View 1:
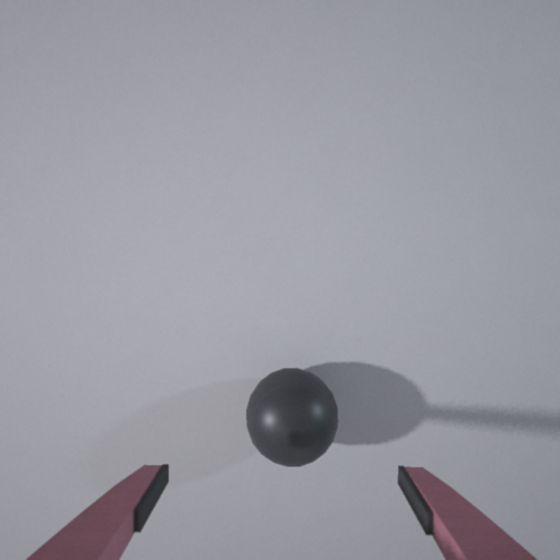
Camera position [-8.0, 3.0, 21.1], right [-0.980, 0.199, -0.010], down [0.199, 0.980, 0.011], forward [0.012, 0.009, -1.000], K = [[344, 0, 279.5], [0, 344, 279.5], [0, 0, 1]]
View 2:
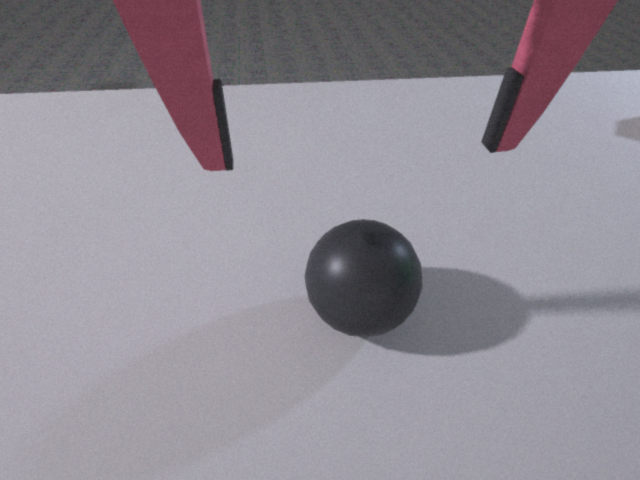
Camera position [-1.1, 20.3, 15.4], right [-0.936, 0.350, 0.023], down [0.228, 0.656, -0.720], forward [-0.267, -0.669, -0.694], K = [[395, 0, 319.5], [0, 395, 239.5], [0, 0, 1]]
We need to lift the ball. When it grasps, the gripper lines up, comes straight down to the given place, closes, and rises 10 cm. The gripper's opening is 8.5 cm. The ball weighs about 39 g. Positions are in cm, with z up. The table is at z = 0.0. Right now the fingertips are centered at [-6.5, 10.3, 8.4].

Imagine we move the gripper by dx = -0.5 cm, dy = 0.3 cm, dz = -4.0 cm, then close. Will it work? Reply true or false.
false

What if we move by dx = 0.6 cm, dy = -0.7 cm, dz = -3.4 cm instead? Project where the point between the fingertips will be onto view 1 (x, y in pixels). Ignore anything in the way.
[267, 418]

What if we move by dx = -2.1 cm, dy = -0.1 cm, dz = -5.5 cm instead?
[320, 404]

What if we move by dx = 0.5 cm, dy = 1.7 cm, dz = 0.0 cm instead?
[277, 519]

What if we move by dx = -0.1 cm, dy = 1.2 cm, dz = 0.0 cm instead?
[290, 504]

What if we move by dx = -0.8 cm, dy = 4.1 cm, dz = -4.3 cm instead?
[315, 501]
